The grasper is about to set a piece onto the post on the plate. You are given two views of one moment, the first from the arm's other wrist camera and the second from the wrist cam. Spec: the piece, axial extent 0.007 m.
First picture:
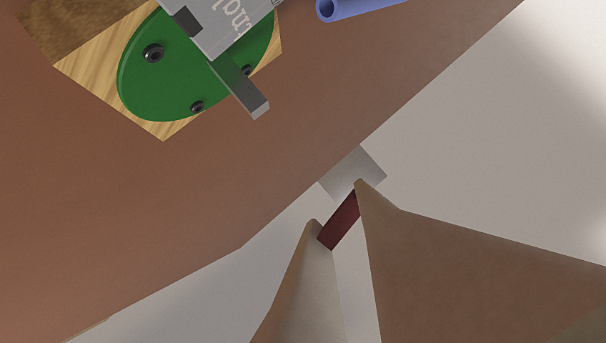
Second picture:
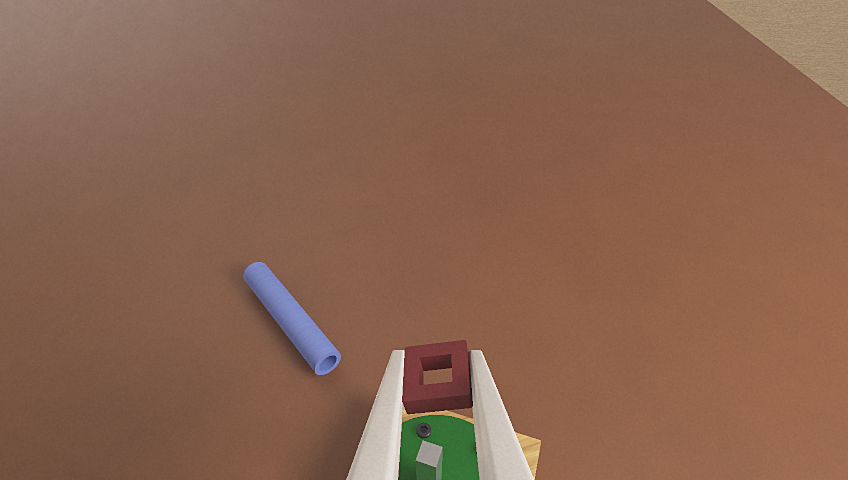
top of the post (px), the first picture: [260, 110]
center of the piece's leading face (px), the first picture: [336, 211]
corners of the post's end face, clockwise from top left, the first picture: [251, 113], [267, 100], [269, 108], [254, 120]
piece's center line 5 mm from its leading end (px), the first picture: [346, 220]
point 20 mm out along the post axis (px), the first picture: [294, 150]
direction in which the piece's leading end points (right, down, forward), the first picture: [-0.78, -0.62, 0.11]
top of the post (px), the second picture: [429, 453]
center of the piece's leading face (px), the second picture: [439, 382]
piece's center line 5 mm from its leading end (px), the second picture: [436, 372]
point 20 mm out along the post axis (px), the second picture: [429, 427]
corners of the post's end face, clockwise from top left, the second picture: [422, 440], [442, 447], [436, 467], [415, 460]
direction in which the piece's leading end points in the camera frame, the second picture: [0.18, 0.78, 0.59]
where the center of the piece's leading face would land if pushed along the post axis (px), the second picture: [437, 453]
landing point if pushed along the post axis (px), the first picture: [255, 116]

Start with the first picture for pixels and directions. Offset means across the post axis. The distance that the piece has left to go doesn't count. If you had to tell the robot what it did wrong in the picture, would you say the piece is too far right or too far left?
I'd say it's too far left.

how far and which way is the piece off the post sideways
3 mm left

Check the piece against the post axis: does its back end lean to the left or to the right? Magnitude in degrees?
11° right

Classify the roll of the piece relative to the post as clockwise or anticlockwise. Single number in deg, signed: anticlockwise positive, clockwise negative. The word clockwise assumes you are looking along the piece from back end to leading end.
19

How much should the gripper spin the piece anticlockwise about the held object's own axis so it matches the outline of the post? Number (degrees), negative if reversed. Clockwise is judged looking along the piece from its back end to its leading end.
-19

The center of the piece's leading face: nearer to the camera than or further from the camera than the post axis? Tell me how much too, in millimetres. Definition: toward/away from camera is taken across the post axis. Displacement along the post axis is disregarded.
1 mm further

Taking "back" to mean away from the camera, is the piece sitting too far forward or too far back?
too far back

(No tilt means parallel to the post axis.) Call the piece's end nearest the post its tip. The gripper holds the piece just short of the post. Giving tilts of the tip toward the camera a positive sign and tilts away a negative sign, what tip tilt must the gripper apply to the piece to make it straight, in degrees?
-2°

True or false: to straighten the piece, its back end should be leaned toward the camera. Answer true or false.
true
